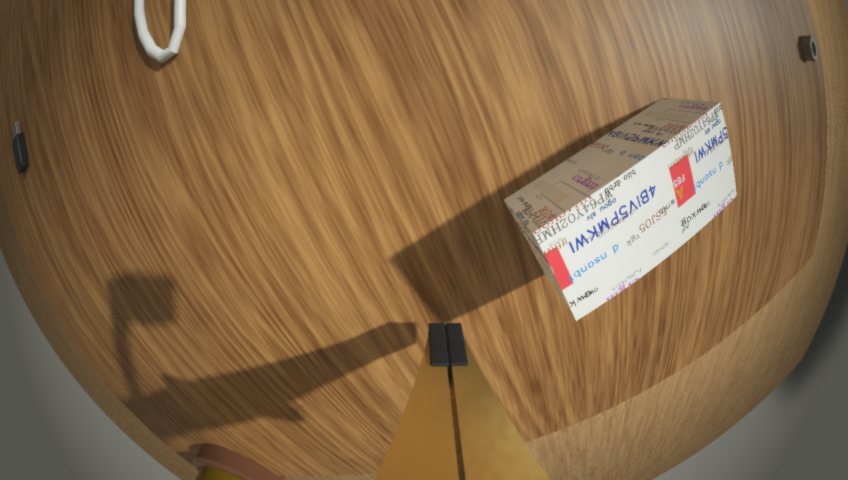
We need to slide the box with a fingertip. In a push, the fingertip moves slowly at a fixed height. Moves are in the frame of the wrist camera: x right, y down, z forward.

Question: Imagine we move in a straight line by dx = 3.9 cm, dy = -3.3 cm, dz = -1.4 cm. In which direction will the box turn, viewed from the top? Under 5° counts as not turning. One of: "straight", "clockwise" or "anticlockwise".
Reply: straight
